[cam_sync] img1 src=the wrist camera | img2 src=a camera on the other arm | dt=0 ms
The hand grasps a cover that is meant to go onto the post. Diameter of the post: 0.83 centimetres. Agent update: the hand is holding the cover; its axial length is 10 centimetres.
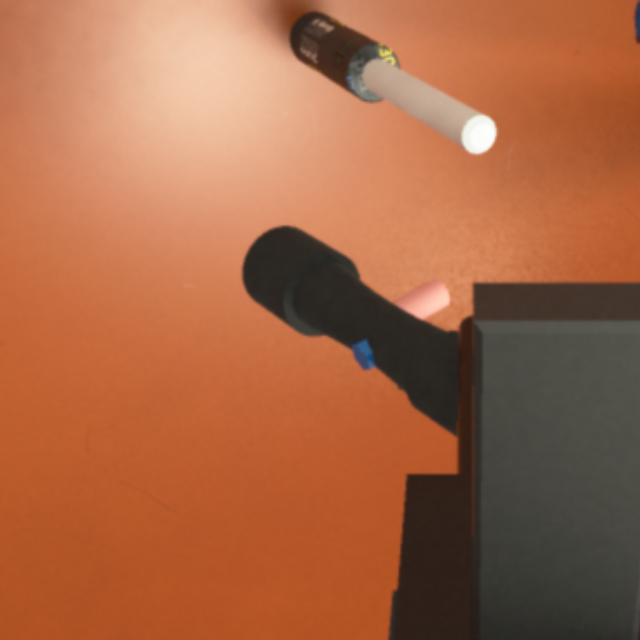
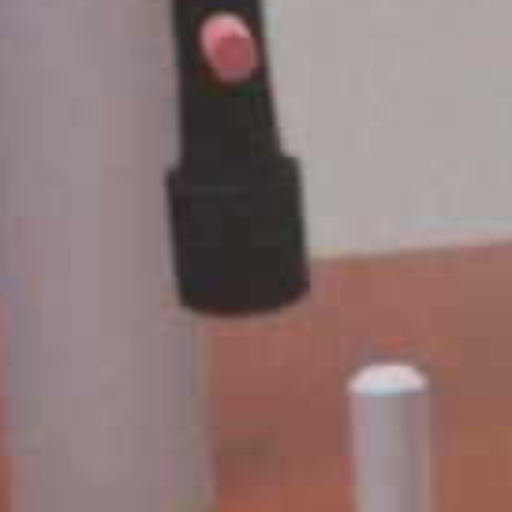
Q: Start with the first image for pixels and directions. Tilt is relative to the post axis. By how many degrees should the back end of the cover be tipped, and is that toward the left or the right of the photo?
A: 11.5°, toward the left.

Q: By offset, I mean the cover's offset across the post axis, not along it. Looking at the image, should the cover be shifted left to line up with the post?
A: No

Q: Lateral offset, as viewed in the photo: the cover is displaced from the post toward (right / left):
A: Left

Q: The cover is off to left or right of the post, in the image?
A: Left

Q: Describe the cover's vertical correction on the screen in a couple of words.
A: Move it up

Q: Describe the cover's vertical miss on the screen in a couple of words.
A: Too far down
